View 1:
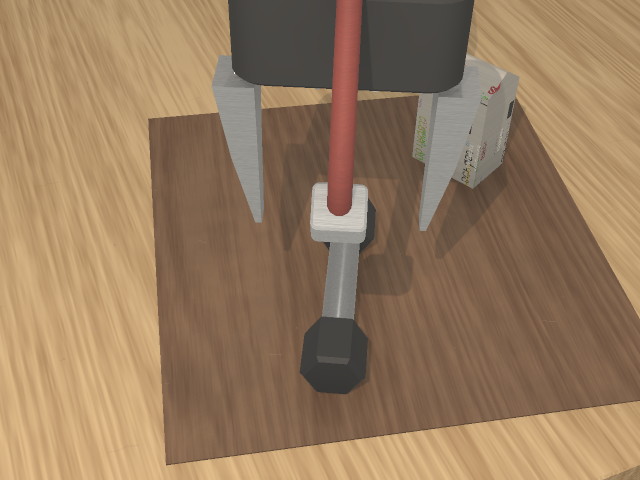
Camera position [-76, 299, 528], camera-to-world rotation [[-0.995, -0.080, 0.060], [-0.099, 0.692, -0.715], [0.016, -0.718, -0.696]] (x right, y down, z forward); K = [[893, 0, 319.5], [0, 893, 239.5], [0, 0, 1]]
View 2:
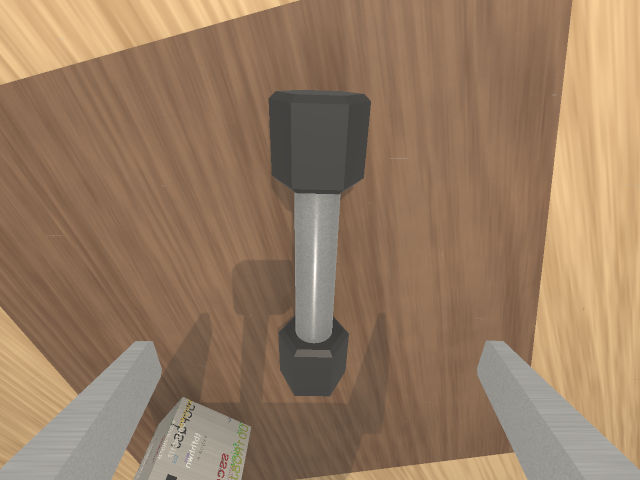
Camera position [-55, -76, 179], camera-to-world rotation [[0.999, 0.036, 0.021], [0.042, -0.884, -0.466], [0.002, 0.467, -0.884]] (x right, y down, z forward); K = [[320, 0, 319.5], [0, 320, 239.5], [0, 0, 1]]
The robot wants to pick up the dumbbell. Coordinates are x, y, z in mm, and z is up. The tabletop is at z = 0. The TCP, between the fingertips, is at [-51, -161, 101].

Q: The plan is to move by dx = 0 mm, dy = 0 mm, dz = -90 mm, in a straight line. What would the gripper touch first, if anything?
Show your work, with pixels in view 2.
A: Path of the gripper's tip: [319, 355] to [319, 235]
Height above the table: 101 mm to 12 mm
Nothing is in the way.
Answer: Nothing
